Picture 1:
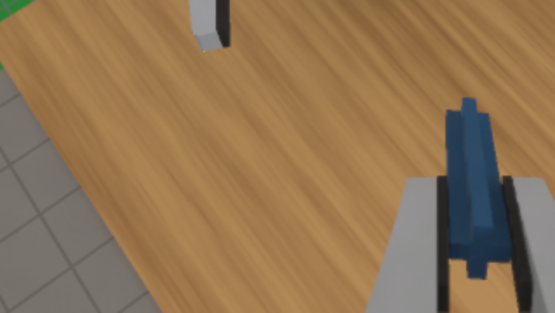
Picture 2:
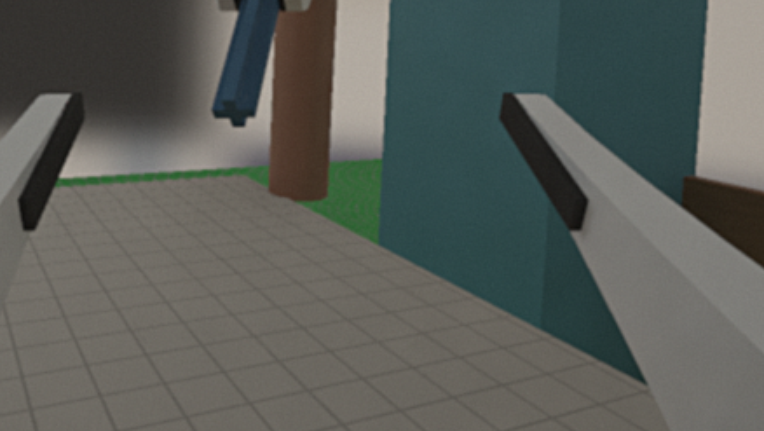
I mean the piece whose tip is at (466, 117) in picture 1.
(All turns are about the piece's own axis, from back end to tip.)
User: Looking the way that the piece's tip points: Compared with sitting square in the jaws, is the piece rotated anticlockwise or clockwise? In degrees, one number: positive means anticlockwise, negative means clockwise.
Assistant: -5
